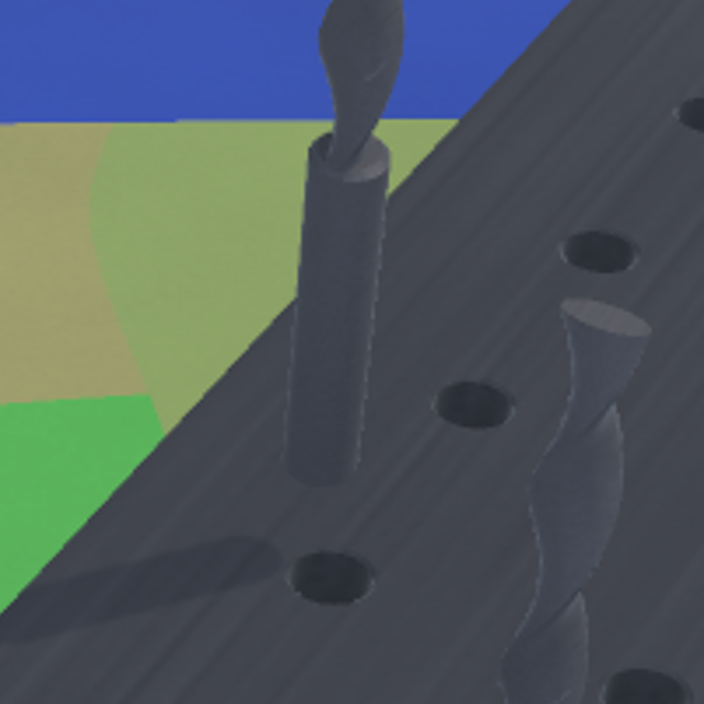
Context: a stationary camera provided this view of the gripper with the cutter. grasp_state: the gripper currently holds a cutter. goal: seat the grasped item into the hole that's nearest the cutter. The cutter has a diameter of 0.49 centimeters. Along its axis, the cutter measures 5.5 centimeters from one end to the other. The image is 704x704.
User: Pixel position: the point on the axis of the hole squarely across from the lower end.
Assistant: (339, 494)
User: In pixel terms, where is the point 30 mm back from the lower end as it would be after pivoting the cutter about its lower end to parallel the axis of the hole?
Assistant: (363, 49)
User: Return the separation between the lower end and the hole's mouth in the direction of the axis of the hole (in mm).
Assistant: 6.6 mm
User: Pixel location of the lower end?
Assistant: (319, 466)
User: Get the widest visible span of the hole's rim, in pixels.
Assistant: 84 px
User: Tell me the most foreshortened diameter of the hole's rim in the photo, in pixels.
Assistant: 53 px
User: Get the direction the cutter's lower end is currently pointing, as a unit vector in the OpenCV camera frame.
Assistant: [-0.03, 0.61, 0.79]
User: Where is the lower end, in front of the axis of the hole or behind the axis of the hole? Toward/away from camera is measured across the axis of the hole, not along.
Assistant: behind
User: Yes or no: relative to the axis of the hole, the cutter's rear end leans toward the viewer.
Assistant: yes
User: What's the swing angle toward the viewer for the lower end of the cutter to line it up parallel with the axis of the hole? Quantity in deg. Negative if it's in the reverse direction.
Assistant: +5
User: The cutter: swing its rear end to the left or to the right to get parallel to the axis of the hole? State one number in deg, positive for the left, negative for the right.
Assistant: 0
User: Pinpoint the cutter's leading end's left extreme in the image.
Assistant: (289, 463)
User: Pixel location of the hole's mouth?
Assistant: (330, 575)
